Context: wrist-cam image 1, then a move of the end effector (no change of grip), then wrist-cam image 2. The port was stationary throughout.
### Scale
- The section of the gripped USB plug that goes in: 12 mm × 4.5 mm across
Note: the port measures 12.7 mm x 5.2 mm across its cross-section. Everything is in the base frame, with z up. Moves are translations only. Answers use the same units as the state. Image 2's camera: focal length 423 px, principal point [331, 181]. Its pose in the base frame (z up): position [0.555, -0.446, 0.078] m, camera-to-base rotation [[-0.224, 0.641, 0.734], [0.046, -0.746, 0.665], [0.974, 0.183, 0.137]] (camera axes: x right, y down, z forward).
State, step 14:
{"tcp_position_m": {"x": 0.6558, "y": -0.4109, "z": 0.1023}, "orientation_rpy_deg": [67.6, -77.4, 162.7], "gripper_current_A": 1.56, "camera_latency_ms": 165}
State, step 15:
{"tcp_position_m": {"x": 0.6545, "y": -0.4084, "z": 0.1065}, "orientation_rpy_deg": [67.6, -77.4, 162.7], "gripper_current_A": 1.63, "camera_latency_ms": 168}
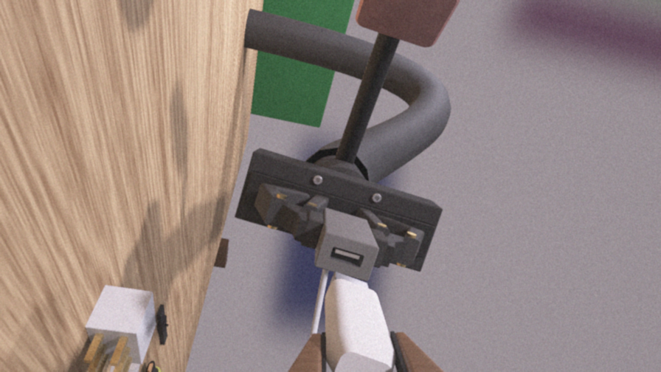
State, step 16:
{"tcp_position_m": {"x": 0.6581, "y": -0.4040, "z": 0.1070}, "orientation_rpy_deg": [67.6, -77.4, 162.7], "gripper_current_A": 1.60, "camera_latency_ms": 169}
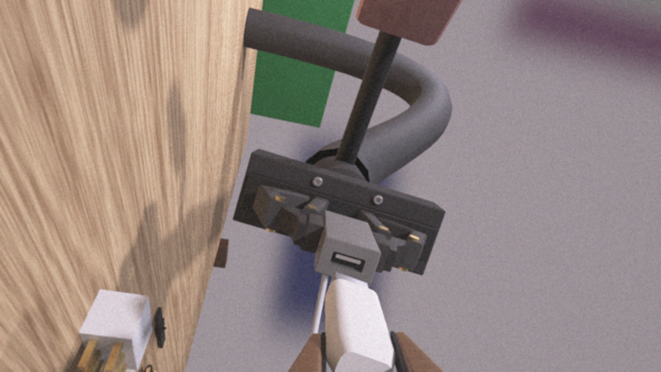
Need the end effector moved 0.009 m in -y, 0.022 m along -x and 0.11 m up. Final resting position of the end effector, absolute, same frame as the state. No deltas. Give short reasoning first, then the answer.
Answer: Now at {"x": 0.6581, "y": -0.4040, "z": 0.1070}
Move by {"x": -0.0220, "y": -0.0090, "z": 0.1100}
x: 0.6581 - 0.0220 = 0.6361
y: -0.4040 - 0.0090 = -0.4130
z: 0.1070 + 0.1100 = 0.2170
Answer: {"x": 0.6361, "y": -0.4130, "z": 0.2170}
